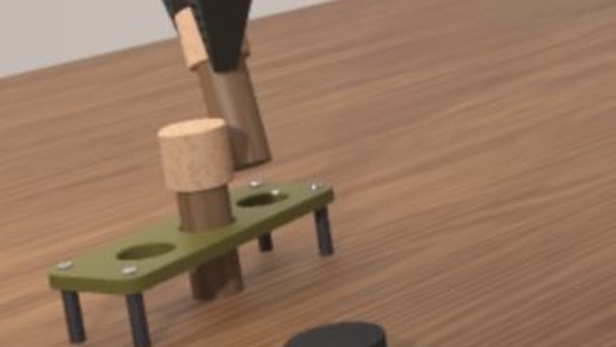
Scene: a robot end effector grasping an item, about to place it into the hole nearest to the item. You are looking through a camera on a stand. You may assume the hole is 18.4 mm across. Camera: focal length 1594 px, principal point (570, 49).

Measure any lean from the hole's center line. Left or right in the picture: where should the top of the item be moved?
Right

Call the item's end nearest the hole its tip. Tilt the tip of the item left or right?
Left

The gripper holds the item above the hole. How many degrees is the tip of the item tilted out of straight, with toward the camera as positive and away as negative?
+19.9°

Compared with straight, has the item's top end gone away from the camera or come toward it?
Away

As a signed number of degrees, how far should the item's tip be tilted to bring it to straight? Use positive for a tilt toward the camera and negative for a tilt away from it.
-19.9°

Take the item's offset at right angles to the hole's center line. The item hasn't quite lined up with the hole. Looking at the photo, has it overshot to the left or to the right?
It has overshot to the left.
